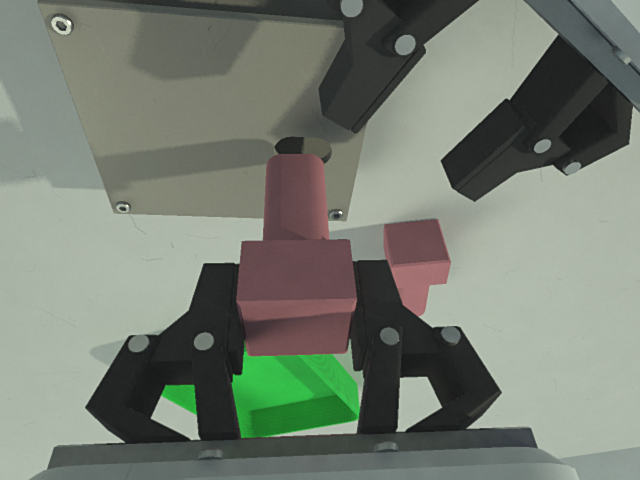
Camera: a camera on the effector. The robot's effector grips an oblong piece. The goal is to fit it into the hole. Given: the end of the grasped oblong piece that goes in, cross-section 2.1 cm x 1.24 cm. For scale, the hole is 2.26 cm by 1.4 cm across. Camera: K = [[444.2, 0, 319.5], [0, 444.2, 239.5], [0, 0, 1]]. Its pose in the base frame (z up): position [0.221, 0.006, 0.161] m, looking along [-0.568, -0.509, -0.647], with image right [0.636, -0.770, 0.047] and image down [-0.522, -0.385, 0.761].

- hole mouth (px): [303, 152]
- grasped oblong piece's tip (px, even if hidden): [295, 166]
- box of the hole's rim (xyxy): [274, 136, 331, 166]
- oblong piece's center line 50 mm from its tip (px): [296, 279]
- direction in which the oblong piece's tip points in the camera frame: [-0.05, -0.77, 0.64]
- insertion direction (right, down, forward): [-0.05, -0.76, 0.65]
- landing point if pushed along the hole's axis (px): [294, 146]
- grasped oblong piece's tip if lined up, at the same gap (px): [303, 171]
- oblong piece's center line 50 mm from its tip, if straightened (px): [296, 278]
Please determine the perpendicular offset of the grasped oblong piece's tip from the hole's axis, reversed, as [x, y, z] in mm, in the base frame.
[-0.2, -4.2, 0.0]
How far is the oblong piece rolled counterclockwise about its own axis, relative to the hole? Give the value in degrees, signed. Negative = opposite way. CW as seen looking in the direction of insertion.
4.0
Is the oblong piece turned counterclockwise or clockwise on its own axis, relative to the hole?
counterclockwise
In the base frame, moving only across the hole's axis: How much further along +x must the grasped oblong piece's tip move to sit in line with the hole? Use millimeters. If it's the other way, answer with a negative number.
0
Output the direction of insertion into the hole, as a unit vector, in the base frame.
[0.00, 0.00, -1.00]
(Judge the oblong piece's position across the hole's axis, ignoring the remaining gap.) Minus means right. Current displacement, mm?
3 mm
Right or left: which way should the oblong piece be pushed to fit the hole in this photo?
It should be pushed to the right.
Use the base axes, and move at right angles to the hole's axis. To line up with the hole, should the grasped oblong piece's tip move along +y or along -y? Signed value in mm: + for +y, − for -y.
-4
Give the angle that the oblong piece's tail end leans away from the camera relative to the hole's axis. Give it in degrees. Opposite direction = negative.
0.5
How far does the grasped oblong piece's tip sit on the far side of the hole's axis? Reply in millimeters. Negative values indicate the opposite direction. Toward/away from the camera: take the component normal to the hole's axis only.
-3
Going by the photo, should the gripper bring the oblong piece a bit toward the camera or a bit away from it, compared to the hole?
A bit away from the camera, 3 mm.
